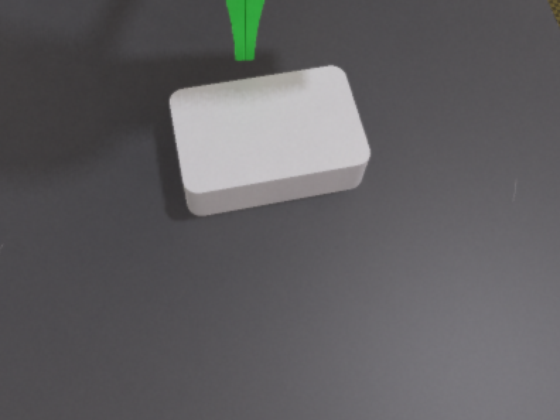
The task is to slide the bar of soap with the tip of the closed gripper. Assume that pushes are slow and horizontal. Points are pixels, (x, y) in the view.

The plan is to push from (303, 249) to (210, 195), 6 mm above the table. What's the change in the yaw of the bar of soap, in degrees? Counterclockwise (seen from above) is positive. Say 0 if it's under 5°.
-11
